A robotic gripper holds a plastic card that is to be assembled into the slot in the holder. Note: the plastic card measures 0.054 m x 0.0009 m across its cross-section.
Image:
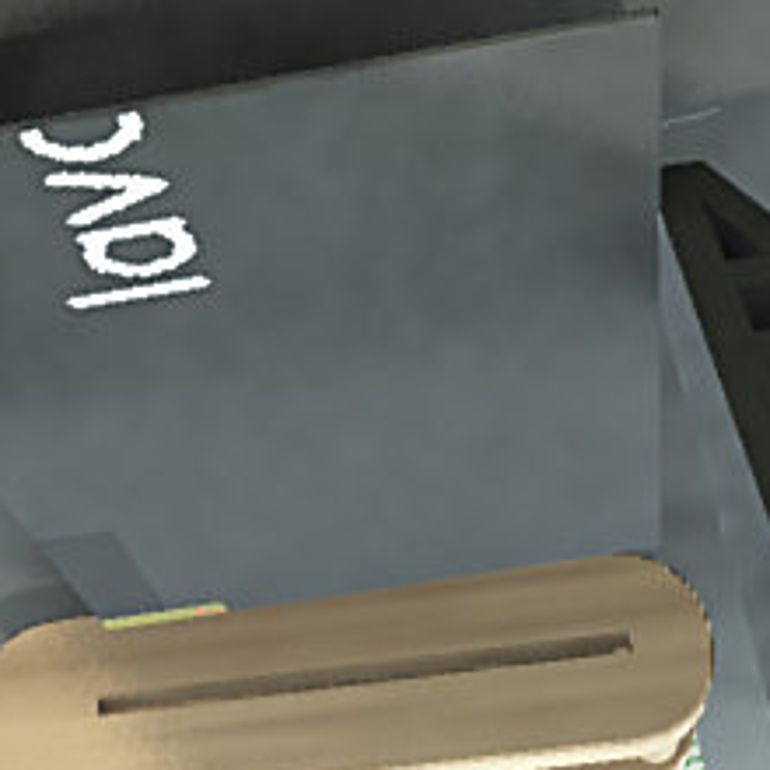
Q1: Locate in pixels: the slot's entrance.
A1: (363, 673)

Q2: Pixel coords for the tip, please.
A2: (378, 585)

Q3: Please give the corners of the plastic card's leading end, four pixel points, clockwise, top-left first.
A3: (121, 619), (642, 541), (644, 549), (121, 628)

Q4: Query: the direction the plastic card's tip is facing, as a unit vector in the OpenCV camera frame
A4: [0.17, 0.45, 0.87]

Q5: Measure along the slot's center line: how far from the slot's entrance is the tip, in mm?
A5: 15 mm

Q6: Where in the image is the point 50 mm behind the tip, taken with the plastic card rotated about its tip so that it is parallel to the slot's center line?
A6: (342, 351)

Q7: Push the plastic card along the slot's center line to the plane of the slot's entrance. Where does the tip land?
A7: (386, 635)

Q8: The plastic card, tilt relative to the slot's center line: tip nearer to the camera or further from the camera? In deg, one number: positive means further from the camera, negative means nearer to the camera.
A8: 0

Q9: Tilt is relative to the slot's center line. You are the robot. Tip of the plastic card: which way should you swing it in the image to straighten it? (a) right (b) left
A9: b

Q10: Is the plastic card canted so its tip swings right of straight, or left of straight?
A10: Right

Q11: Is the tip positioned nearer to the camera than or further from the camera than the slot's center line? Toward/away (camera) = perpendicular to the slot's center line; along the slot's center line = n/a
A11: further
